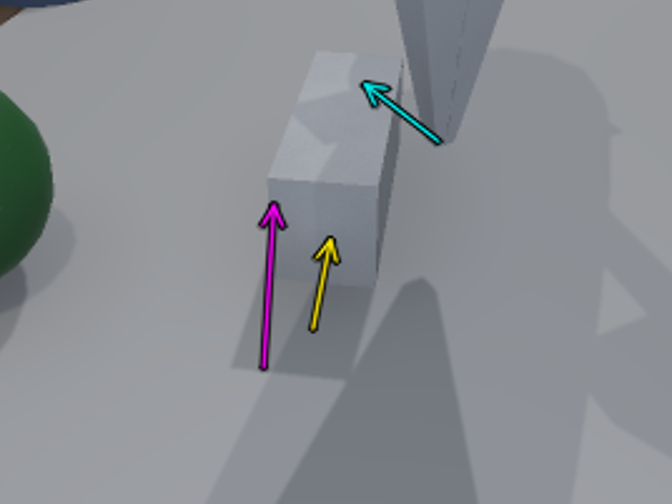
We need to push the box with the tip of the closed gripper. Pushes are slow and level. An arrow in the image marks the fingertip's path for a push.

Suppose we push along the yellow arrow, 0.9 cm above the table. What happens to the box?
It slides along with almost no turn.
